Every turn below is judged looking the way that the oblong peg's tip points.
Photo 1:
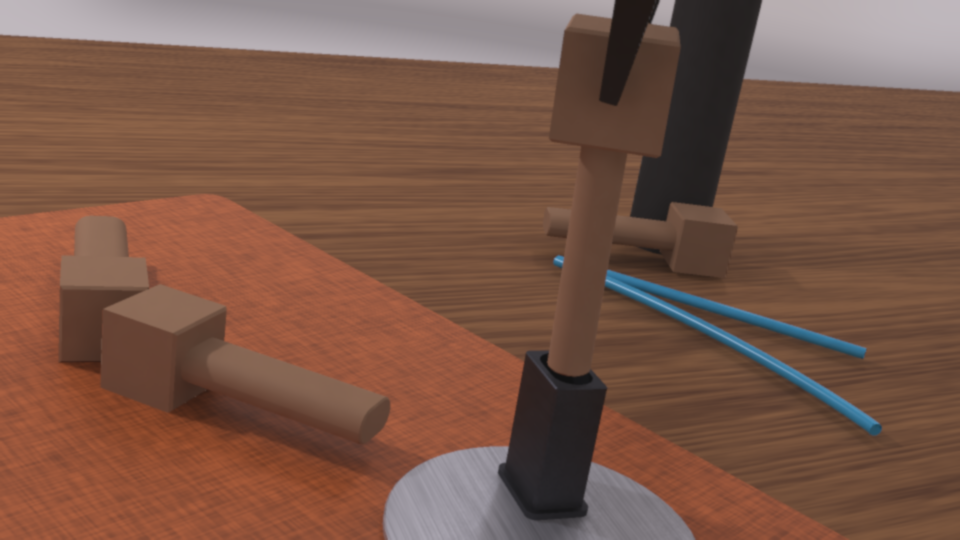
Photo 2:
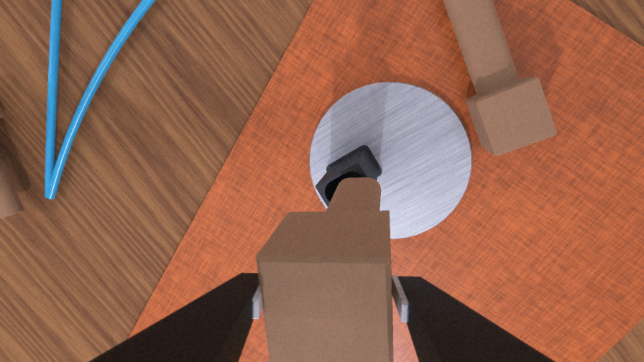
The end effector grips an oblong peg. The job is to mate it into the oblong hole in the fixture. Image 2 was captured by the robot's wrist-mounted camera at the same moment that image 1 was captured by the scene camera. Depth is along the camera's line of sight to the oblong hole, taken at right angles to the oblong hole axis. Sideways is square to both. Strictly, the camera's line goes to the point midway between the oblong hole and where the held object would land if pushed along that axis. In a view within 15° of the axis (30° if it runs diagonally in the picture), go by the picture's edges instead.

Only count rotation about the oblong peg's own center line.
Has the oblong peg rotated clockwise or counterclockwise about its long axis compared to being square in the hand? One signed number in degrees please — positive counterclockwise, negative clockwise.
5
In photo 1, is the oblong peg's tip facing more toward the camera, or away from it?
away
